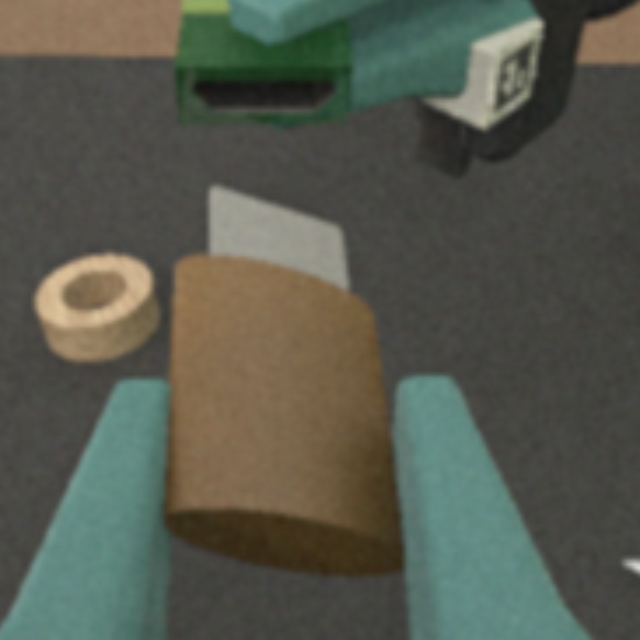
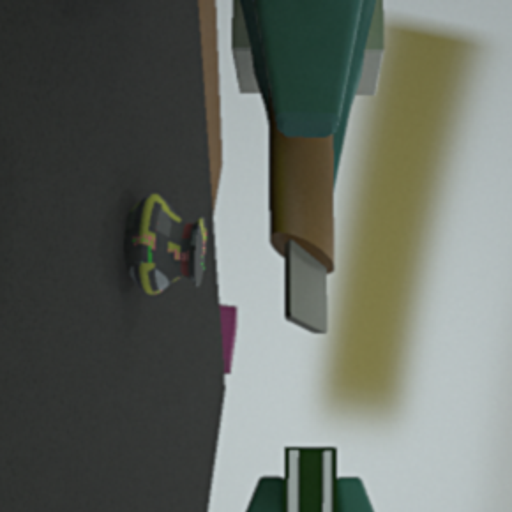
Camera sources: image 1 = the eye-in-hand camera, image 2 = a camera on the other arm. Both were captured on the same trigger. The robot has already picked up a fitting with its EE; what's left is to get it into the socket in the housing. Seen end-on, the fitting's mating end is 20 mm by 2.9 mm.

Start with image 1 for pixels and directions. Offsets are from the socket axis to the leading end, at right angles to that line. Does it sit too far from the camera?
Yes.

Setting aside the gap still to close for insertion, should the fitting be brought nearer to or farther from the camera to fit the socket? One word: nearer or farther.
nearer

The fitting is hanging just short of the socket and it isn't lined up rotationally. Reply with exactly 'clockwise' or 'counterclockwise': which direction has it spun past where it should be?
clockwise

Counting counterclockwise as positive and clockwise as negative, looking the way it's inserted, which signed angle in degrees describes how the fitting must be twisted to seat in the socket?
25°

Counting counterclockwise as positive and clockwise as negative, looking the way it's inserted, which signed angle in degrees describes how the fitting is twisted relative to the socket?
-25°

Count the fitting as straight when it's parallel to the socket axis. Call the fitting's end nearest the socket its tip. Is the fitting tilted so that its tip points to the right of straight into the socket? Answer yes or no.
no

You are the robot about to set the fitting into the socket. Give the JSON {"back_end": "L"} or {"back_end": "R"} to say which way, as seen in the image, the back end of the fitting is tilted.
{"back_end": "R"}

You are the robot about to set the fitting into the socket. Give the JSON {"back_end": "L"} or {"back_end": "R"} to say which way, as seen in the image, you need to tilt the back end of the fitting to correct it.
{"back_end": "L"}

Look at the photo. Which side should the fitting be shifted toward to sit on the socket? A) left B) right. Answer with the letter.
A

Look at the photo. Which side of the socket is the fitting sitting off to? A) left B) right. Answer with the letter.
B
